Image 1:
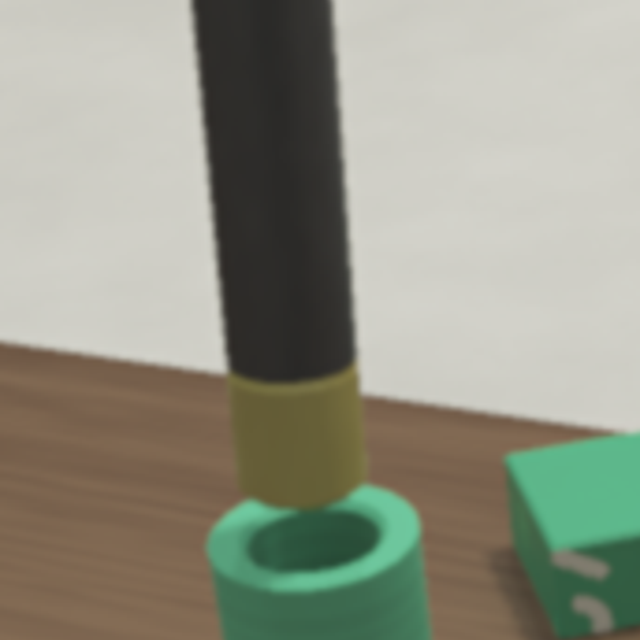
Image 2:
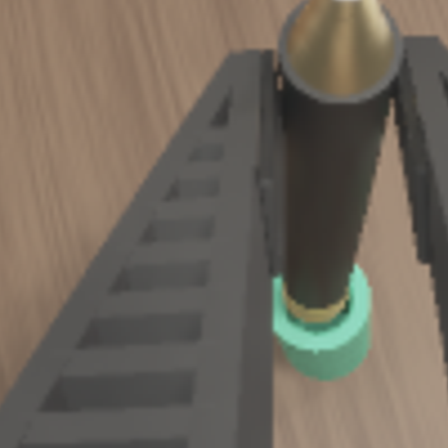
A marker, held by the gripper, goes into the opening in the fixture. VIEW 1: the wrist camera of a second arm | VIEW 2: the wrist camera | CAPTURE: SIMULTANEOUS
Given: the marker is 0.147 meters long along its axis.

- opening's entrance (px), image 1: [313, 535]
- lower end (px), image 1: [302, 486]
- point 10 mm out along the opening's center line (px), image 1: [301, 452]
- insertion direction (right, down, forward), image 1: [0.08, 0.84, 0.54]
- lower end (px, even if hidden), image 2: [314, 292]
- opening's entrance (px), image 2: [317, 299]
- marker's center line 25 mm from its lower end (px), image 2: [317, 264]
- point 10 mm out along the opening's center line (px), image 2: [315, 289]
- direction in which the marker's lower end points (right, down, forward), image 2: [-0.02, 0.34, 0.94]
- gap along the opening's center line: 0.6 cm
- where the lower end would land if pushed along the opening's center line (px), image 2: [316, 298]
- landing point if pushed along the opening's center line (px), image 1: [309, 535]

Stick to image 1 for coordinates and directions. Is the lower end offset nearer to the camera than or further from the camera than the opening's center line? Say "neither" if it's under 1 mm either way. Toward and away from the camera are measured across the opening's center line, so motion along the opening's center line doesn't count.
neither

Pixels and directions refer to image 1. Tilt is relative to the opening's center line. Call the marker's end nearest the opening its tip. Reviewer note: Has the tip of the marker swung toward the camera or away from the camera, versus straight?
The tip has swung 3° toward the camera.

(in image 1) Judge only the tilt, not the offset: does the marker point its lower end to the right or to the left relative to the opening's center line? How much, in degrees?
3° left

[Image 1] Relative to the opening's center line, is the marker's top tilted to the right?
yes

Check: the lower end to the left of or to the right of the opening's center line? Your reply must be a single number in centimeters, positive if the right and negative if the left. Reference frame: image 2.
0.0

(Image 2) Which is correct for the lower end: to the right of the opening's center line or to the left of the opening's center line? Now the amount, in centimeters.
0.0 cm
